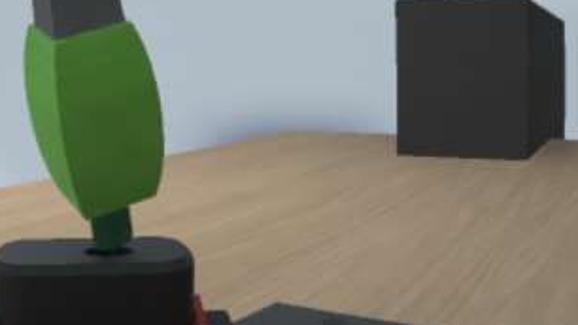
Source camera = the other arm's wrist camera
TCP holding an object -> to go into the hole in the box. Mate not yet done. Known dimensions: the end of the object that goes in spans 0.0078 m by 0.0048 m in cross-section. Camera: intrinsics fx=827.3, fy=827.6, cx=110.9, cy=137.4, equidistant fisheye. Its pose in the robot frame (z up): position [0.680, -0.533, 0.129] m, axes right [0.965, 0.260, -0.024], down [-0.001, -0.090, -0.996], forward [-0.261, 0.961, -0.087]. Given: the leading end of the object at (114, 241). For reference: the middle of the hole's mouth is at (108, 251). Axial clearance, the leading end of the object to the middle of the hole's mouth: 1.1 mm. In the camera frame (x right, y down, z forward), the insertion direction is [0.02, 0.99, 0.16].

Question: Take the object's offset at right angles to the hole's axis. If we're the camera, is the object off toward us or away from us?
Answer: away from us
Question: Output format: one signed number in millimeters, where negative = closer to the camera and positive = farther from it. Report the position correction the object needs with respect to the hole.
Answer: -2.5
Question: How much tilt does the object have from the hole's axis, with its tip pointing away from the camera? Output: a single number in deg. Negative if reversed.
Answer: +17
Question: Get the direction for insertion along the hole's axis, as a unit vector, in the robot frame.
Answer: [-0.03, 0.07, -1.00]
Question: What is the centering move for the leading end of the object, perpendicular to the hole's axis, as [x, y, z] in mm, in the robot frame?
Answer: [-0.3, -2.6, -0.2]
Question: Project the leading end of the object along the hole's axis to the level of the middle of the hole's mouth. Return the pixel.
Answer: (114, 247)
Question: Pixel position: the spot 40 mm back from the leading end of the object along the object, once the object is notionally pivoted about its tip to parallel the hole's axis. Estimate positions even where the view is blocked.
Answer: (110, 20)
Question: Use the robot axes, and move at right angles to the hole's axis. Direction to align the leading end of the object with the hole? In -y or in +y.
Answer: -y
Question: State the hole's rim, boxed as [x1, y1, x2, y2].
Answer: [84, 246, 132, 256]
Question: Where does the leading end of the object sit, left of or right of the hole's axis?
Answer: right
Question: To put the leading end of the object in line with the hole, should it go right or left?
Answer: left
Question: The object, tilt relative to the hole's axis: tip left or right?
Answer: right
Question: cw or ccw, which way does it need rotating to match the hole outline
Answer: cw
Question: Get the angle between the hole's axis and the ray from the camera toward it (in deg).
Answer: 73 deg
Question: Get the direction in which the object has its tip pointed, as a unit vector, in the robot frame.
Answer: [0.01, 0.38, -0.92]
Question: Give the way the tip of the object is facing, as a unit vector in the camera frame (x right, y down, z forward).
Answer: [0.13, 0.89, 0.44]
